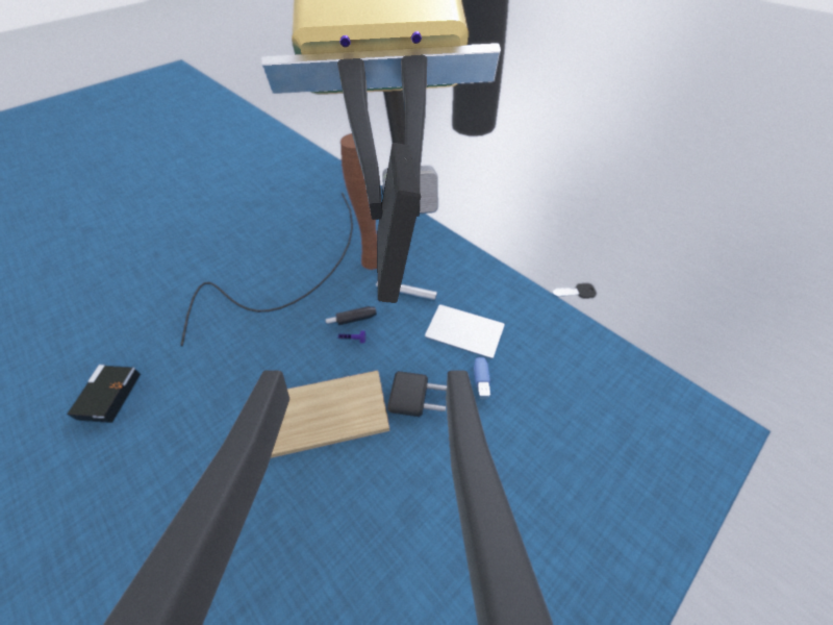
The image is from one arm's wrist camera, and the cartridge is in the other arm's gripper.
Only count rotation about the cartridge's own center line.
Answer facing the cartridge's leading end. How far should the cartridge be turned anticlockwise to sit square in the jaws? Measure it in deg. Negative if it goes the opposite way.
14
